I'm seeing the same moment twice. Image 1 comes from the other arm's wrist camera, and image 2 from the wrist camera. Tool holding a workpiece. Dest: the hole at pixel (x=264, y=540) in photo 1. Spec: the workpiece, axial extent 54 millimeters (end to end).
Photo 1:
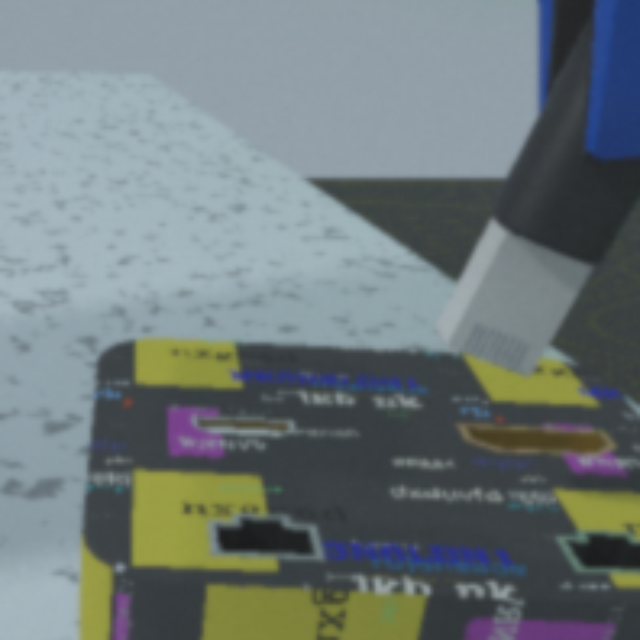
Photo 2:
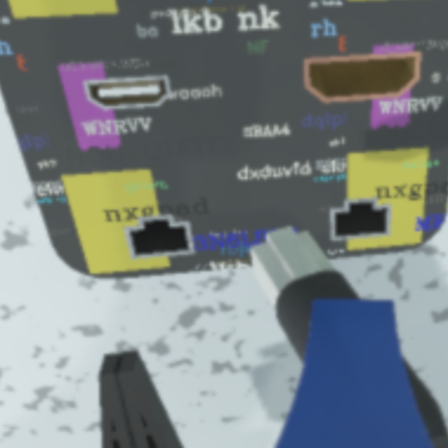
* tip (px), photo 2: (279, 251)
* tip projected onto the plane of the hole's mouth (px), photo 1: (447, 508)
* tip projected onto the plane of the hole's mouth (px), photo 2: (272, 189)
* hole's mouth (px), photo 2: (159, 240)
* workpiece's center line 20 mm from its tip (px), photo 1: (565, 199)
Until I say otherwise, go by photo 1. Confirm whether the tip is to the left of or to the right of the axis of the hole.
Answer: right
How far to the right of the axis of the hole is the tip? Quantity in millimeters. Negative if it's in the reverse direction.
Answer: 22.7
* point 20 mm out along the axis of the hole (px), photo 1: (282, 391)
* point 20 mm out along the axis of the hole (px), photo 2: (154, 300)
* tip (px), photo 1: (481, 353)
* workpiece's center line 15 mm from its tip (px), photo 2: (310, 297)
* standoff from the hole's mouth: 22.0 mm
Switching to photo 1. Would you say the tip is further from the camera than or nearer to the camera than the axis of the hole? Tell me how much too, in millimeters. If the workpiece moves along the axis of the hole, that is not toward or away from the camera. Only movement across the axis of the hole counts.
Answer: further, 16.9 mm
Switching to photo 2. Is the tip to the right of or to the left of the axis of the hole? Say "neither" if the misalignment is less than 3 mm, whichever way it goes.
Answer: right
